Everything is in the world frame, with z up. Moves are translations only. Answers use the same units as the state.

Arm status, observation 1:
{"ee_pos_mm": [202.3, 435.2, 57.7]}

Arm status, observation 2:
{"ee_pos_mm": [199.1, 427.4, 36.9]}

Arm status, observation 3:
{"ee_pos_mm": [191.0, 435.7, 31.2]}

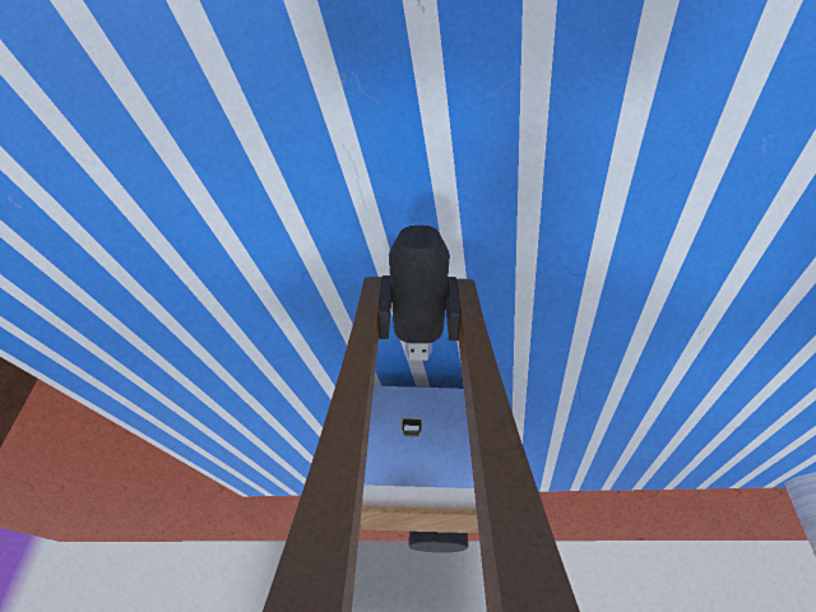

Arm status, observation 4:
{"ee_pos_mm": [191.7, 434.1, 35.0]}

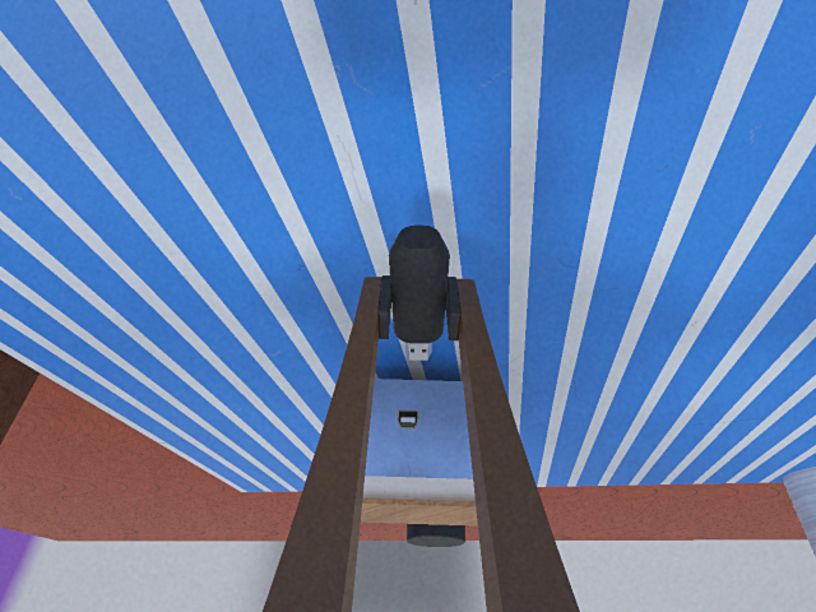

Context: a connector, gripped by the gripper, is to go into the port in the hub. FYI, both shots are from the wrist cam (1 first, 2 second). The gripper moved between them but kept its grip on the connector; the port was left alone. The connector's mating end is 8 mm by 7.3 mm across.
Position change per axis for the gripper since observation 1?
[-10.6, -1.1, -22.7]
